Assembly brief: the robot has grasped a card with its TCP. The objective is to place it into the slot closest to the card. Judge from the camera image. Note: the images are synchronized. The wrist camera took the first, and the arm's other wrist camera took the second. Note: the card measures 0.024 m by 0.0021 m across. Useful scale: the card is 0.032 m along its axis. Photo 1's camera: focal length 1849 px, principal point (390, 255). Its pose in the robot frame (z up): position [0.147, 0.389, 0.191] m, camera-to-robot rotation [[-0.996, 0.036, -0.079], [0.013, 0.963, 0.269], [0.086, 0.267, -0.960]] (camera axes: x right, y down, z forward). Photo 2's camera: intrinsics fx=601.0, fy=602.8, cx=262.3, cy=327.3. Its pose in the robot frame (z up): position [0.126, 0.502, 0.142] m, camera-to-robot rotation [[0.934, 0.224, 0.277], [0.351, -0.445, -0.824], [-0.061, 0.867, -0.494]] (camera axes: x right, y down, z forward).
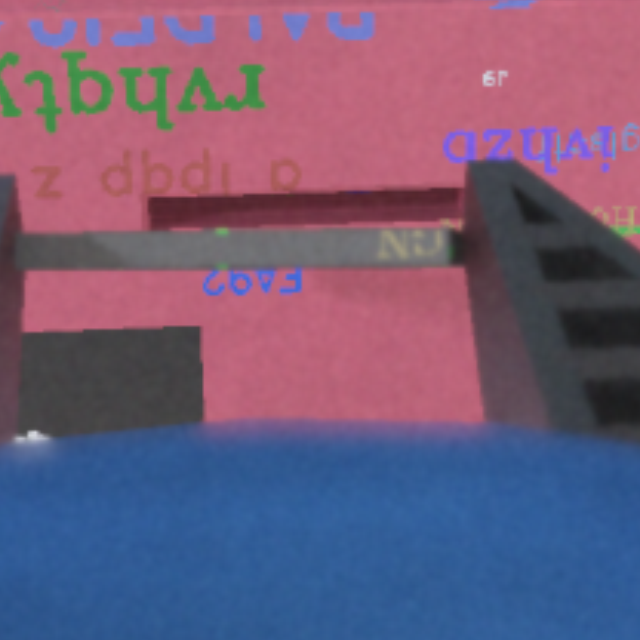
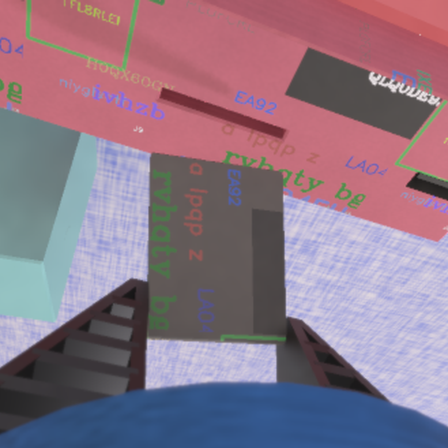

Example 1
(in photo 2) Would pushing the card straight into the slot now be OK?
No. Swing the card's back end 7° left and 18° toward the camera, pivoting on its leading end. Then push it straight in.

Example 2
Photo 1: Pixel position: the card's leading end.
(314, 254)

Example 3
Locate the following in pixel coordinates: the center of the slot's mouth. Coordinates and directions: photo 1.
(308, 210)

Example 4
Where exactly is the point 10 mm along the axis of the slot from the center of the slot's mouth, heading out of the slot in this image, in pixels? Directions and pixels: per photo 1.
(314, 244)

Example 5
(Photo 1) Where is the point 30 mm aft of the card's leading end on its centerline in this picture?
(234, 249)

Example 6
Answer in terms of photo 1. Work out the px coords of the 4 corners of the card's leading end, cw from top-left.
(148, 241), (484, 237), (484, 267), (148, 271)

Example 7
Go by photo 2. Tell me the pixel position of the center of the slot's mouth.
(224, 116)

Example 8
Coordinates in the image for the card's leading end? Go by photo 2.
(218, 164)

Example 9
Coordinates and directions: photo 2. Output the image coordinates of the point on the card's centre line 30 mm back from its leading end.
(218, 330)

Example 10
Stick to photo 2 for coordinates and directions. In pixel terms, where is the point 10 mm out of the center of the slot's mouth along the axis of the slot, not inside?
(219, 154)

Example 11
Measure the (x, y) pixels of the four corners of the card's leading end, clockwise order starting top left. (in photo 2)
(151, 151), (282, 171), (278, 175), (149, 157)

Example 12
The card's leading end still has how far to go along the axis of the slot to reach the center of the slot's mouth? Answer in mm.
12.4 mm

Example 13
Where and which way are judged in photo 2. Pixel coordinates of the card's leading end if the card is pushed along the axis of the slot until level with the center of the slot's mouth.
(224, 115)

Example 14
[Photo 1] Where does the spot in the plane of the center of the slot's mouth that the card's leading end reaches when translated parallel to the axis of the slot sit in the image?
(307, 211)

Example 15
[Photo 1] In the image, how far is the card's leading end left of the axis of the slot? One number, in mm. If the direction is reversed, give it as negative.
0.1

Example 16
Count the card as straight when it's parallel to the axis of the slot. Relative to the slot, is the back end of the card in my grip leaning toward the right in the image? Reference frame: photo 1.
No

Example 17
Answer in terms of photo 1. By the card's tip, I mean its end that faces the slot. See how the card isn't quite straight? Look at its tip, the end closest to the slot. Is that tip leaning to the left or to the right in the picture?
Right
